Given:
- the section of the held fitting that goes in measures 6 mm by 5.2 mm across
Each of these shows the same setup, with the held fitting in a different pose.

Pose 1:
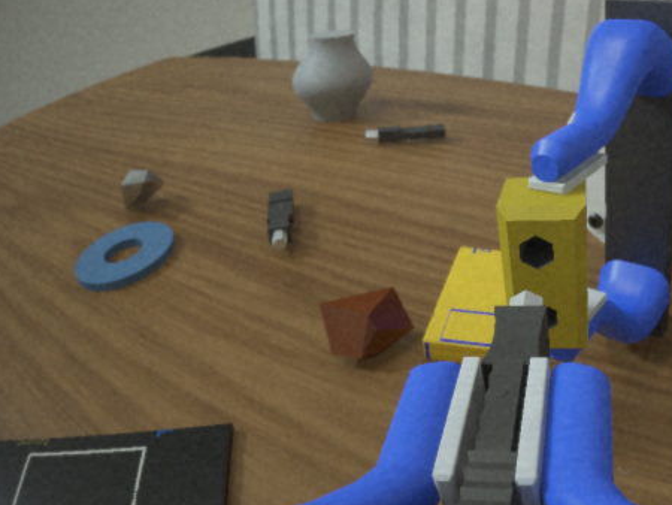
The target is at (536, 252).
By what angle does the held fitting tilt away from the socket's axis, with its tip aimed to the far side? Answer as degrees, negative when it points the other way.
0

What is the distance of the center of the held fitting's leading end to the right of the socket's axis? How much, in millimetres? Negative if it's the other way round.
0

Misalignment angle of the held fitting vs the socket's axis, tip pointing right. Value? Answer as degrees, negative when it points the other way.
0

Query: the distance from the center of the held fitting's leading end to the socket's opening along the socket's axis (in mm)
17 mm

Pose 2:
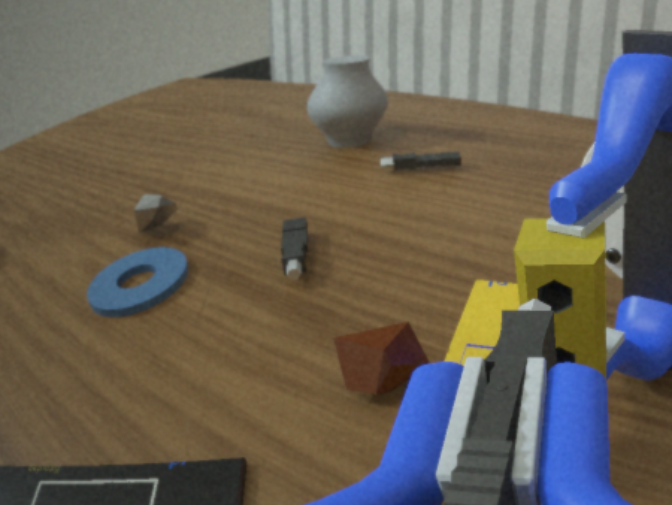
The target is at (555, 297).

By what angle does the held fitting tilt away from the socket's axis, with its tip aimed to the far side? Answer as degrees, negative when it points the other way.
2

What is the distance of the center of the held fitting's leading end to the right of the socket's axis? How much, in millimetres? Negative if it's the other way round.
-3

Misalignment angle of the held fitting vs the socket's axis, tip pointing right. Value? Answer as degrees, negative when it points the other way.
2

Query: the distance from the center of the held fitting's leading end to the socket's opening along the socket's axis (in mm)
12 mm

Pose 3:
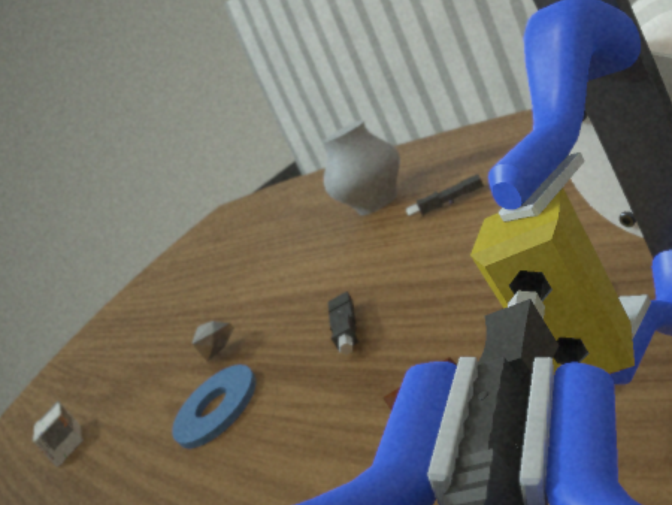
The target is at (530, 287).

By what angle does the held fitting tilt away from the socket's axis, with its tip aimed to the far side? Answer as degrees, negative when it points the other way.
0

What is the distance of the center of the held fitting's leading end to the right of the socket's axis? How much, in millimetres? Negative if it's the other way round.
0

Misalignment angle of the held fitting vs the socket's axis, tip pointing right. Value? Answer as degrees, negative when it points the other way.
0

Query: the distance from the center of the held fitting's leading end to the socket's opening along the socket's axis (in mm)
4 mm

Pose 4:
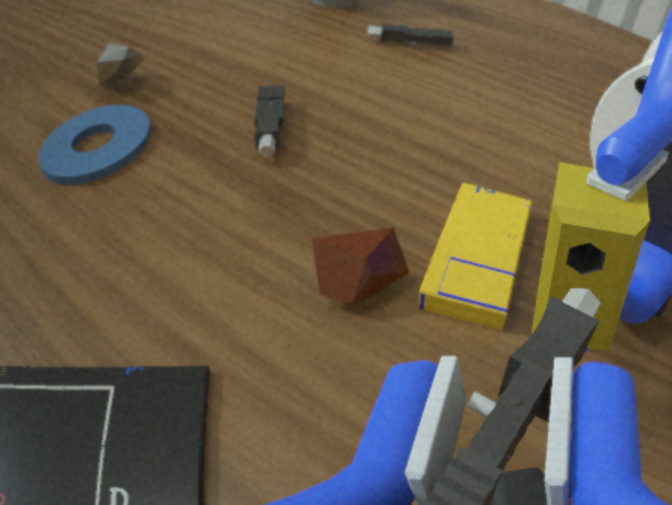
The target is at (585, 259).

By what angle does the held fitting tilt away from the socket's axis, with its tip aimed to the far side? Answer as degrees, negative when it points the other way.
4

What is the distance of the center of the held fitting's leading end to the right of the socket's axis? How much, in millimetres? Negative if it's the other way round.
0

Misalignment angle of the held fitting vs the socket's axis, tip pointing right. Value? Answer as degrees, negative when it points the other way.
19

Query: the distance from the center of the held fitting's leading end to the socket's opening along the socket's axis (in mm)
11 mm

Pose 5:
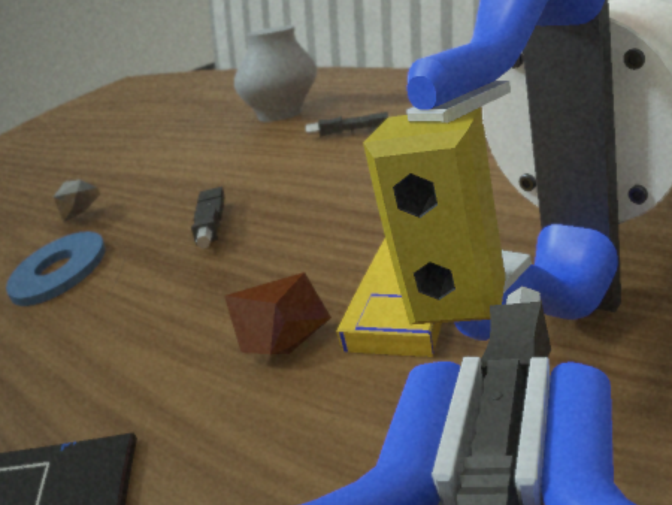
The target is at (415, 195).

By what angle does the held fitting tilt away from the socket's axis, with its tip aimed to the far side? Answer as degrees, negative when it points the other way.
-3

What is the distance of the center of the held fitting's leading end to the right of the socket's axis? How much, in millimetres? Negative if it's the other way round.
21

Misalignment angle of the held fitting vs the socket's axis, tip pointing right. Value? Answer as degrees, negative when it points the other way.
2

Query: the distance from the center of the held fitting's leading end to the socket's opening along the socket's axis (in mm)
1 mm

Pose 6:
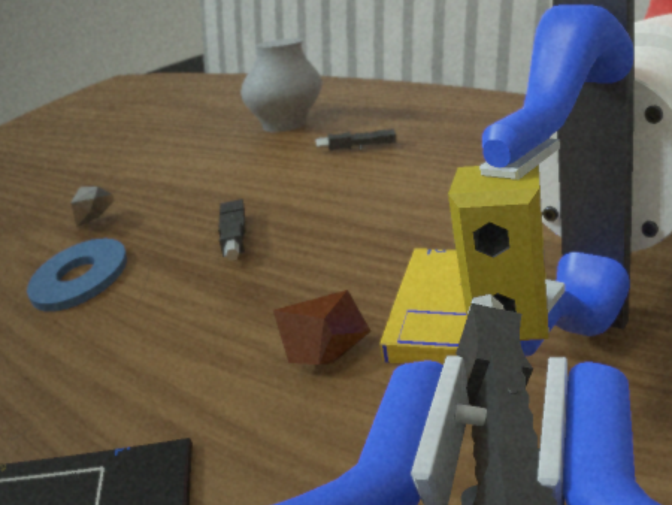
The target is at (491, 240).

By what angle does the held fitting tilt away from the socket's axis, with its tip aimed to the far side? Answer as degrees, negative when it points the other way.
2

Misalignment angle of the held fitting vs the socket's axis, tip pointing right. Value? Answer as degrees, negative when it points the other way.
-7

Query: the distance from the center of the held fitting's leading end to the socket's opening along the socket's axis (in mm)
15 mm
